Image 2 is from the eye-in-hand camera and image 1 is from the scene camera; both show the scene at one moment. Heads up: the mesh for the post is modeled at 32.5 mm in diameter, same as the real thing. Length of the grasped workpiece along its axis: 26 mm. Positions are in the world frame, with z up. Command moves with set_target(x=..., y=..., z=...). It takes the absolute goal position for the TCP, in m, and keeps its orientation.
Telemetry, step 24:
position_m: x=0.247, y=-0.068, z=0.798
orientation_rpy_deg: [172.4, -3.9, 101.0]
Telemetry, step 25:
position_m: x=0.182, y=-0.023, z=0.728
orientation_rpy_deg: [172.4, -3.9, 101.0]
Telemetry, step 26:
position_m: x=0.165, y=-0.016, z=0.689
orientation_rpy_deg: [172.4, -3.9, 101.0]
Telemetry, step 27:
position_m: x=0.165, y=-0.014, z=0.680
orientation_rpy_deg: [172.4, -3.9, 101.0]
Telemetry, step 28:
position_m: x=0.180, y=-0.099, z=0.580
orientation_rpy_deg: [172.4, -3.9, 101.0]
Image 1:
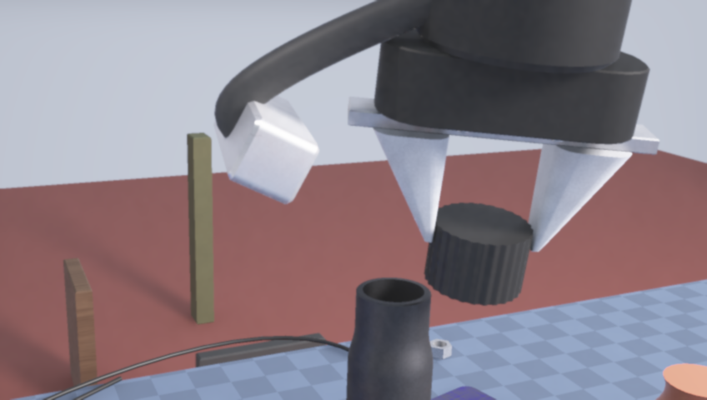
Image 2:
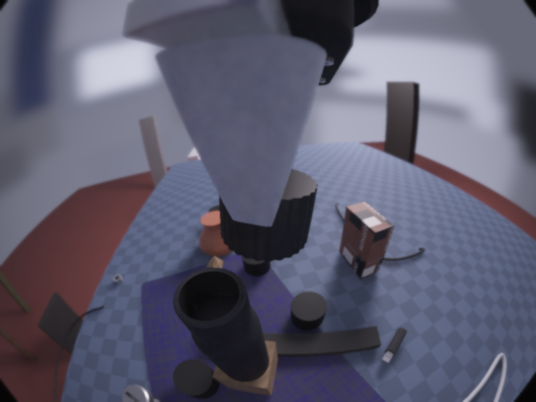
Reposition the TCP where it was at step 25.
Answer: set_target(x=0.182, y=-0.023, z=0.728)
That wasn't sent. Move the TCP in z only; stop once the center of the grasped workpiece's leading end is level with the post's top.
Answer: set_target(x=0.180, y=-0.099, z=0.568)
